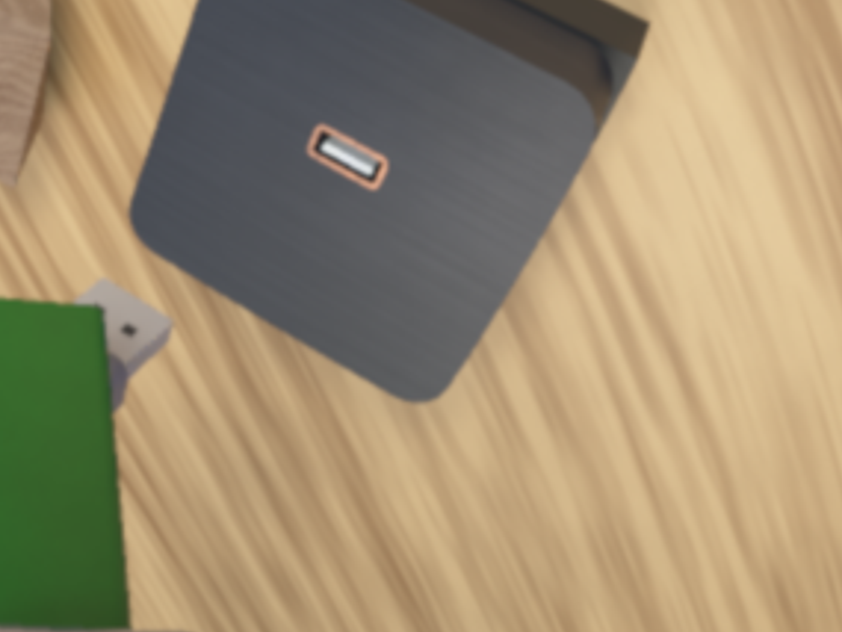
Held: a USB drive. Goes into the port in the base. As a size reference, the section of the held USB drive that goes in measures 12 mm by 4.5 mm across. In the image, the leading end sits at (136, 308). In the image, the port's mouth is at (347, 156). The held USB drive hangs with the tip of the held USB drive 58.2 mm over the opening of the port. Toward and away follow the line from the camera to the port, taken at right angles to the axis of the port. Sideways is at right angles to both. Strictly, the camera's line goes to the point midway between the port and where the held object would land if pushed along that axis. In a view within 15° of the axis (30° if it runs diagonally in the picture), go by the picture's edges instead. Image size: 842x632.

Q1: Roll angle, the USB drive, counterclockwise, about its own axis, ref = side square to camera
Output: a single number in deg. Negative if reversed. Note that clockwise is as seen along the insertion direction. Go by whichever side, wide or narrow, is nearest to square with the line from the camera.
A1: 24.2
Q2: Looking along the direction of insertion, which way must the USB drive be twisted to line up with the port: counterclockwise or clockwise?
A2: clockwise
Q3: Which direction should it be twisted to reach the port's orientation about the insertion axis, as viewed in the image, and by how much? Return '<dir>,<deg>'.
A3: clockwise,5.0
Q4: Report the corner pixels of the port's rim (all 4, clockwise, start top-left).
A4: (321, 128), (384, 162), (373, 185), (311, 151)
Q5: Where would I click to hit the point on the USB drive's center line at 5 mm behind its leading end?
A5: (113, 328)
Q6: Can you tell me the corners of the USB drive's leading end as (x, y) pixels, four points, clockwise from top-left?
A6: (103, 275), (175, 319), (169, 341), (99, 297)
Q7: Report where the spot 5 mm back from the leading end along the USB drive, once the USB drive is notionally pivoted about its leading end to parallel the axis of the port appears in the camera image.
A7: (116, 327)
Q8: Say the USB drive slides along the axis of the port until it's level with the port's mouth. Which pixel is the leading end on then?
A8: (309, 132)
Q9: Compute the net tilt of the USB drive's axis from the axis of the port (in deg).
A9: 6.0°
